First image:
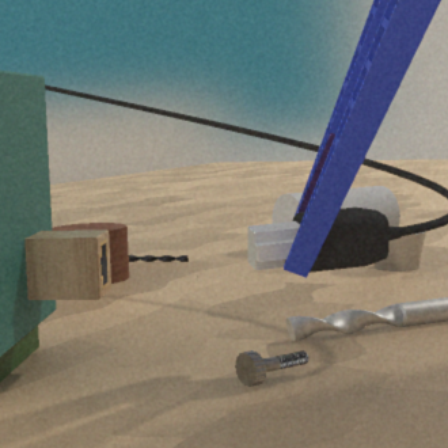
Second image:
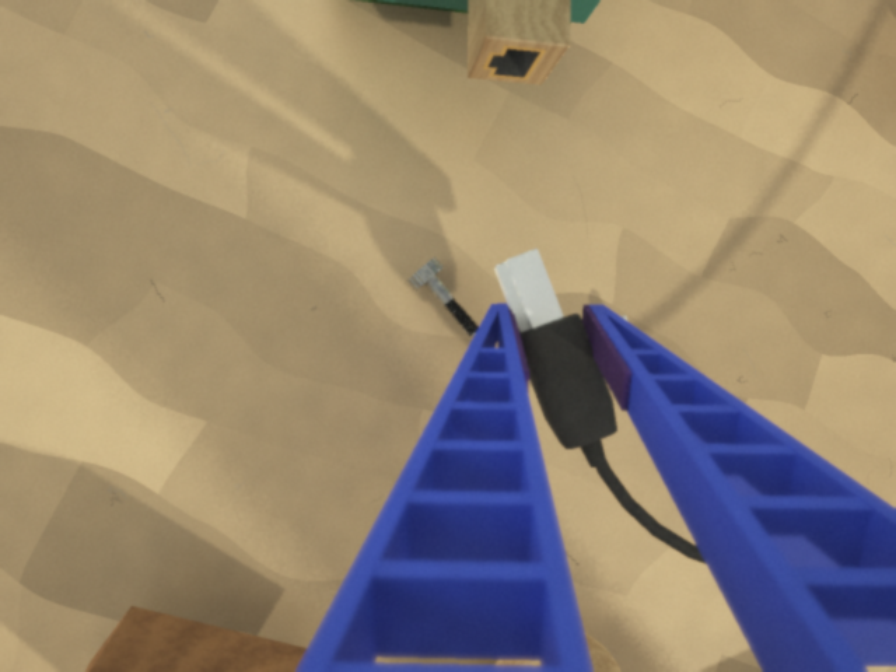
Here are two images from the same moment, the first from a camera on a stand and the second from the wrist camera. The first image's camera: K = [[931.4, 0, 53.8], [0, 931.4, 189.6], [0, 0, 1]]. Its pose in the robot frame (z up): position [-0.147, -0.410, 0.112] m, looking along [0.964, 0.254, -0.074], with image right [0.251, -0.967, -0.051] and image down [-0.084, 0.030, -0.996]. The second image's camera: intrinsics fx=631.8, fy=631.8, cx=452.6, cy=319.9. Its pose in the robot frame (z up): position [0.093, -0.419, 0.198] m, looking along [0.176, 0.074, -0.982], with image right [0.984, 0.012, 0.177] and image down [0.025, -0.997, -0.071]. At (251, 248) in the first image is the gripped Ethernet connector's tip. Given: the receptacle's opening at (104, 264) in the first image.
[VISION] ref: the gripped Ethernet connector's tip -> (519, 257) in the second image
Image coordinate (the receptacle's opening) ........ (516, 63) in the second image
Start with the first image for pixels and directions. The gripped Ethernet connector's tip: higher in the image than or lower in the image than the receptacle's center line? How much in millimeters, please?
4.2 mm higher
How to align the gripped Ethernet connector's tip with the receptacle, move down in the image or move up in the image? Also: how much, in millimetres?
4.2 mm down
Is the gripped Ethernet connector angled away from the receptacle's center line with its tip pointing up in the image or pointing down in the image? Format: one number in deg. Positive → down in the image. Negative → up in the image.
5.3
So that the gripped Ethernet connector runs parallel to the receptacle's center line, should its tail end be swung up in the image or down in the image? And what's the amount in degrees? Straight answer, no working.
5.3° down
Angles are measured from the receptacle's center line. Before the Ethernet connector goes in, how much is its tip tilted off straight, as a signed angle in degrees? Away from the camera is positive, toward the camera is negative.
-20.8°
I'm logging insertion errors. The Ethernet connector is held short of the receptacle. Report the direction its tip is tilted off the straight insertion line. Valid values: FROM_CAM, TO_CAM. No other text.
TO_CAM
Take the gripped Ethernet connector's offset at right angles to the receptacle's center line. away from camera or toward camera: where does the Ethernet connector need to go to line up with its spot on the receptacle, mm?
away from camera, 1.0 mm
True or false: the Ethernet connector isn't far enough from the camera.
True
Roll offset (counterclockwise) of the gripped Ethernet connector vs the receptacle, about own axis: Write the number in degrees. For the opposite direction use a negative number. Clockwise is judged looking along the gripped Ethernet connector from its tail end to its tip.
11.0
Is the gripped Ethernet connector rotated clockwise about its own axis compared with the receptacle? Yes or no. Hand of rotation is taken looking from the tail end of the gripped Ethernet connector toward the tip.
No
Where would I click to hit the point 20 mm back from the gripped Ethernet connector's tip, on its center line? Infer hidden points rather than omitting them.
(316, 241)
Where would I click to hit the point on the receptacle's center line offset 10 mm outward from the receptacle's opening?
(136, 263)
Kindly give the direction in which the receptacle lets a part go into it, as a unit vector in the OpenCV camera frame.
[-0.97, 0.03, 0.25]
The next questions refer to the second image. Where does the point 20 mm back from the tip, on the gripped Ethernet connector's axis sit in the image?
(553, 346)
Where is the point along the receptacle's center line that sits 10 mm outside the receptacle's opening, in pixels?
(516, 107)
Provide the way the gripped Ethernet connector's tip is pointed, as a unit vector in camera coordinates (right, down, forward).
[-0.35, -0.93, 0.04]
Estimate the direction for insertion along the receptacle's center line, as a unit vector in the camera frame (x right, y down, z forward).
[0.01, -1.00, 0.07]
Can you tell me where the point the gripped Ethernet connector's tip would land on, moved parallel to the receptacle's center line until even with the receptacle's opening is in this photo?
(519, 54)
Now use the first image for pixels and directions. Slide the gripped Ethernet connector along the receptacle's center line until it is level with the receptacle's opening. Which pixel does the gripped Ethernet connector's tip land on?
(103, 250)
